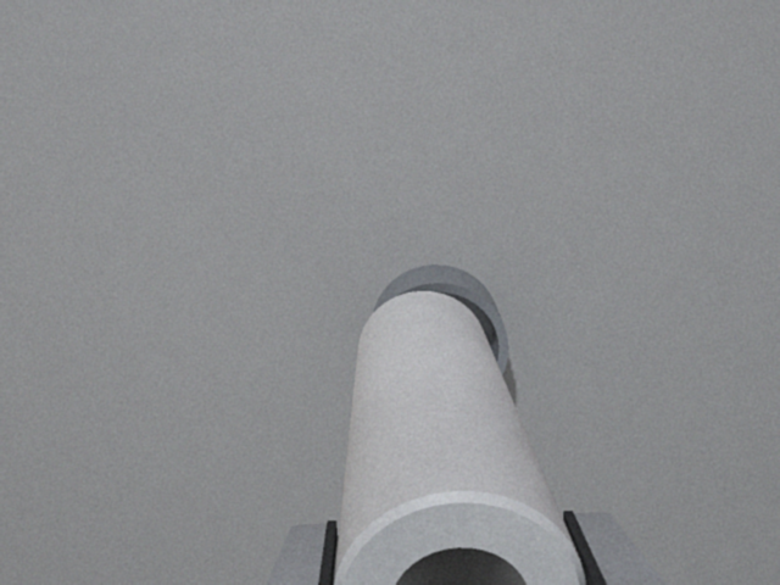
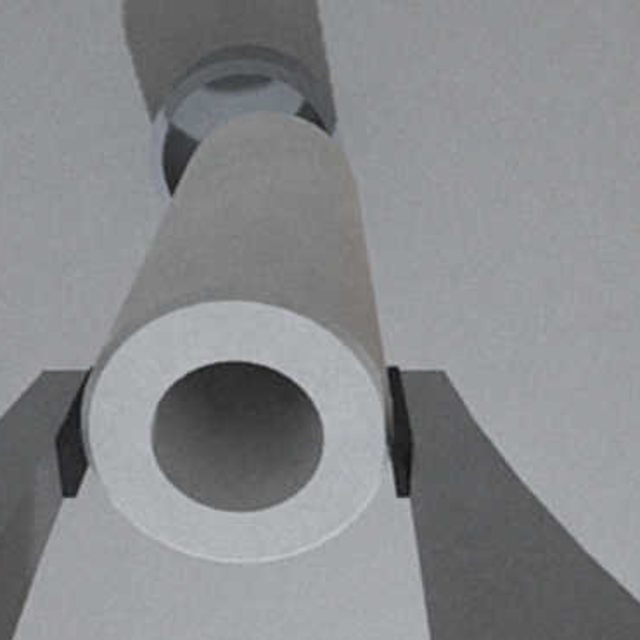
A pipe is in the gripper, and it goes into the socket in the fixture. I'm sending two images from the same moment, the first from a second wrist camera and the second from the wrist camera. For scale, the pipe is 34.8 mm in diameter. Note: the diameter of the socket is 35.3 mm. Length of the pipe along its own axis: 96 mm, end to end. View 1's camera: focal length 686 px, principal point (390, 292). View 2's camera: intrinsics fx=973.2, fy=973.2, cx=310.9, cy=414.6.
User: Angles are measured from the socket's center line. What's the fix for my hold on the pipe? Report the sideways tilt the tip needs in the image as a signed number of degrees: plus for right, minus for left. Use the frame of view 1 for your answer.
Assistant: 2°

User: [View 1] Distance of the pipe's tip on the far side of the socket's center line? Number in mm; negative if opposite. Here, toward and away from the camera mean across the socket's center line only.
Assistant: -4.9

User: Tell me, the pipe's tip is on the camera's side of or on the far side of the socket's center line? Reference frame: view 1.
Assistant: Camera's side
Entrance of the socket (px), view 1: (438, 350)
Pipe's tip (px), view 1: (422, 353)
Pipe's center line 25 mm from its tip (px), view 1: (428, 391)
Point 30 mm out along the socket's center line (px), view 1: (443, 394)
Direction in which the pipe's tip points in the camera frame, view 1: [-0.01, -0.28, 0.96]
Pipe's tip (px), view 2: (270, 202)
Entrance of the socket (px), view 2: (247, 162)
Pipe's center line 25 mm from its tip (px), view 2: (264, 241)
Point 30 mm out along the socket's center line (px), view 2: (243, 202)
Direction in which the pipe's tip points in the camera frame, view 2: [0.00, -0.47, 0.88]
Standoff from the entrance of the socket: 13.6 mm
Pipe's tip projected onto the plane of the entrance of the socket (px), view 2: (270, 184)
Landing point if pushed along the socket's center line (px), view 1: (421, 336)

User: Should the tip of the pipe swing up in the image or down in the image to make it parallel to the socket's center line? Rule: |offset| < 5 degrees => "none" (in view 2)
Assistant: none
